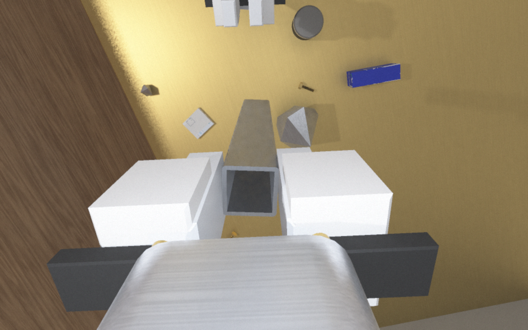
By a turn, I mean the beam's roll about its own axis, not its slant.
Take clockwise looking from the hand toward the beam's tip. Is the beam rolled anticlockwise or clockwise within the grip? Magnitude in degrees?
5 degrees clockwise
